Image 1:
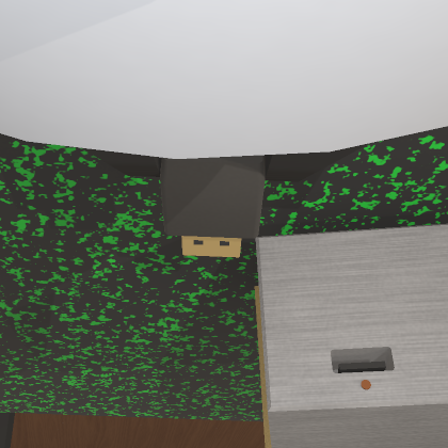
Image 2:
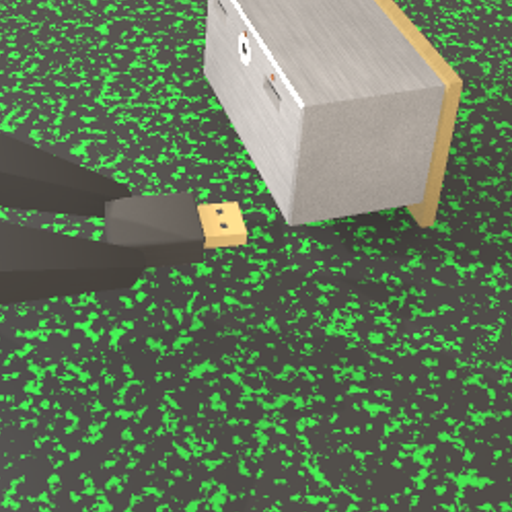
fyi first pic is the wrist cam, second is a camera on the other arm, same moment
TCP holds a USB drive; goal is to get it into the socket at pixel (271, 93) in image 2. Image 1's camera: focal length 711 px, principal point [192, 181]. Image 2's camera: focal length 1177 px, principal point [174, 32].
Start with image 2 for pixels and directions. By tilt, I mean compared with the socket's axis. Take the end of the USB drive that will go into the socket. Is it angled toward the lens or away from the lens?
Toward the lens
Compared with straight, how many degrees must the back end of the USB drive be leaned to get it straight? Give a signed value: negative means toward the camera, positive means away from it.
-4°
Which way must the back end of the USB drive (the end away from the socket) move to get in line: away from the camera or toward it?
Toward it
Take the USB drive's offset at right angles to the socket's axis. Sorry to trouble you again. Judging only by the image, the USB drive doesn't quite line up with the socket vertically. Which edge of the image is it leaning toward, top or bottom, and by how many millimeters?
Bottom, 33.9 mm
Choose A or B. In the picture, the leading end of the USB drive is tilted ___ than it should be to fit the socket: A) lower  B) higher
A
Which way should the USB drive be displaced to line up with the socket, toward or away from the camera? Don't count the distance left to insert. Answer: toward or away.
away
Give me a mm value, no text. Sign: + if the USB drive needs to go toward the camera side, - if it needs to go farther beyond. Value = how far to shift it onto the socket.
-10.1
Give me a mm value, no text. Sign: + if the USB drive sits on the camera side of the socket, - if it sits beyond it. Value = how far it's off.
10.1
